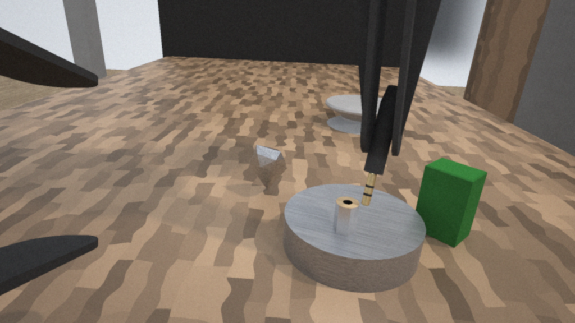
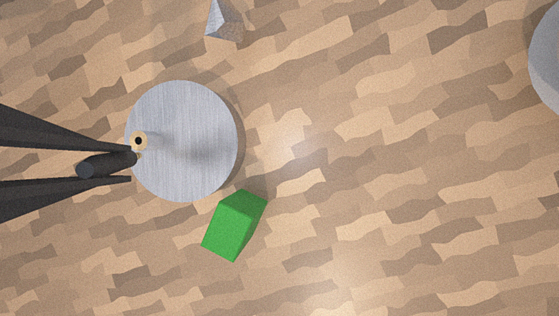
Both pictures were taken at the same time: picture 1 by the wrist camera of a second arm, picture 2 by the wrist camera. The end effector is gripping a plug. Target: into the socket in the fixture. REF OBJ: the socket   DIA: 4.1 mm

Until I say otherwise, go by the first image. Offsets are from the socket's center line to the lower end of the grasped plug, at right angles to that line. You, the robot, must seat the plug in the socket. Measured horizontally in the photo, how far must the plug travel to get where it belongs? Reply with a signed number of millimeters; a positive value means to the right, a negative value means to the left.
-7.2 mm

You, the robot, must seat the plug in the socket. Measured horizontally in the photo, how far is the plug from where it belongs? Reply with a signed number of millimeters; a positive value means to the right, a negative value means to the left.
+7.2 mm

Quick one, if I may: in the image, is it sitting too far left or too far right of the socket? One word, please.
right

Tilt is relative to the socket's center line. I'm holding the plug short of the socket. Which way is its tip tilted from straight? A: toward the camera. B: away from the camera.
A

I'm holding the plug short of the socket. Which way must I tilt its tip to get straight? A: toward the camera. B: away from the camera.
B

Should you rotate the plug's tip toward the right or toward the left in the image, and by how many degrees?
Toward the right, 6°

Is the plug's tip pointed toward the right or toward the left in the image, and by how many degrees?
Toward the left, 6°

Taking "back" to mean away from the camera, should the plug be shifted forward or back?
back

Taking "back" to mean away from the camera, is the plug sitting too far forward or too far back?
too far forward

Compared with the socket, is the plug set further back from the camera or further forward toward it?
Further forward
